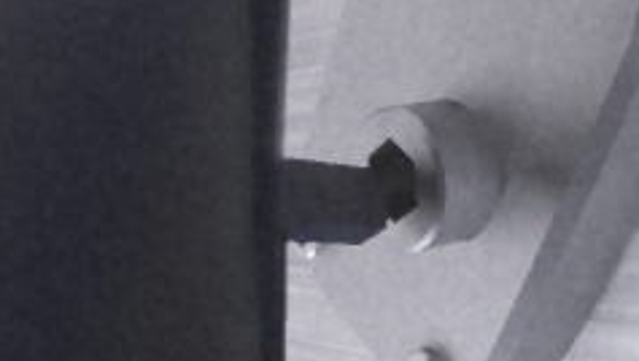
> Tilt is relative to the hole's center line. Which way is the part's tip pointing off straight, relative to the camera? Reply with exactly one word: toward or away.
away
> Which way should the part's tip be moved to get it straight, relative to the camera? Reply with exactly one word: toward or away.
toward
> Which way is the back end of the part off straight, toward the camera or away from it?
Toward the camera, by 11°.
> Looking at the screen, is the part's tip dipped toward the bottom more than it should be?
Yes
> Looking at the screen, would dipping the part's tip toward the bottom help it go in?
No
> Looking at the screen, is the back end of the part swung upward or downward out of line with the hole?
upward
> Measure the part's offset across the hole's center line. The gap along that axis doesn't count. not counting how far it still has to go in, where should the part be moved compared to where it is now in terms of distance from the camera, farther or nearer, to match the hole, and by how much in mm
nearer, 0.8 mm
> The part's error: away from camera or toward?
Away from the camera.
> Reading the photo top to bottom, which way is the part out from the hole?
Toward the bottom
